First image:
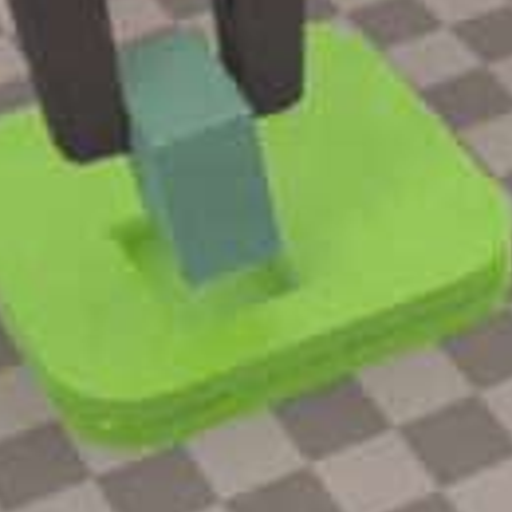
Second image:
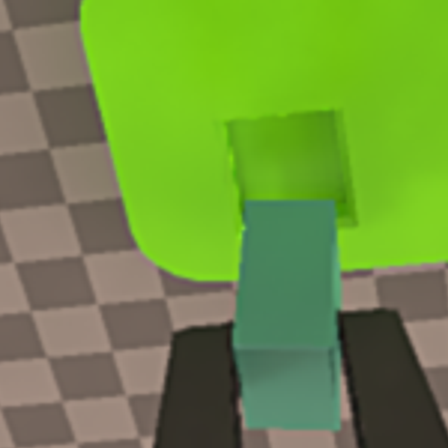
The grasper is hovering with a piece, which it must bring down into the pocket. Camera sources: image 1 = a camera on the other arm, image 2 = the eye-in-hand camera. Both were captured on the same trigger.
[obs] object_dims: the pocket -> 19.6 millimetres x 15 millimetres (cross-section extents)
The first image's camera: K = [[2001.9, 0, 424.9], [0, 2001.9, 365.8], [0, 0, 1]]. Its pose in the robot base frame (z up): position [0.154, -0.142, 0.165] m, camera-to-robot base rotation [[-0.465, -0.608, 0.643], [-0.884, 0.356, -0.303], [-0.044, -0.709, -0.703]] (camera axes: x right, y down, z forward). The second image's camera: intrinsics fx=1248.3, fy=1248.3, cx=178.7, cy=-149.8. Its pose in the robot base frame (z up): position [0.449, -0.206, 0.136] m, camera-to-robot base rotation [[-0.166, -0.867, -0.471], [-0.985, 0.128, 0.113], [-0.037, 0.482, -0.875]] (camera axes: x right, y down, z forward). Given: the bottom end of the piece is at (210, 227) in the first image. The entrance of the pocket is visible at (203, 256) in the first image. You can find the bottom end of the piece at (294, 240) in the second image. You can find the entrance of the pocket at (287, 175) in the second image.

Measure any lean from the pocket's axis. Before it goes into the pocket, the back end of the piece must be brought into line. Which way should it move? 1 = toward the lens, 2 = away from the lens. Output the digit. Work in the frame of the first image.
2
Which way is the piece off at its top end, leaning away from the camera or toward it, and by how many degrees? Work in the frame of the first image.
Toward the camera, 5°
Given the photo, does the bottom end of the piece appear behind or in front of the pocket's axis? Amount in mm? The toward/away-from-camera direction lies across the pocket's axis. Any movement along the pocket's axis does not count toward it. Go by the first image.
In front, 4.0 mm
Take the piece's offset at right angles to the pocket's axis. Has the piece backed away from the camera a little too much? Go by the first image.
No
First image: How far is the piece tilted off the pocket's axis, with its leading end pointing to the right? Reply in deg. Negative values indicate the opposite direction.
4
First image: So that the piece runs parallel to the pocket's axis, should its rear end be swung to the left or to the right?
Right
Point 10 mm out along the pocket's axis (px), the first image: (193, 191)
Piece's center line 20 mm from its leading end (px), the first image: (177, 97)
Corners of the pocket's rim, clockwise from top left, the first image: (114, 230), (228, 189), (295, 282), (177, 327)
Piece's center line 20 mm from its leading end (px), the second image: (288, 374)
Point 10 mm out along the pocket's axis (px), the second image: (290, 230)
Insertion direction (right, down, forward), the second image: [0.04, -0.48, 0.88]
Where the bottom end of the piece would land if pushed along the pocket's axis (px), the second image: (292, 198)
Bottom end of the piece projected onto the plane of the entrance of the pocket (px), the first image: (218, 276)
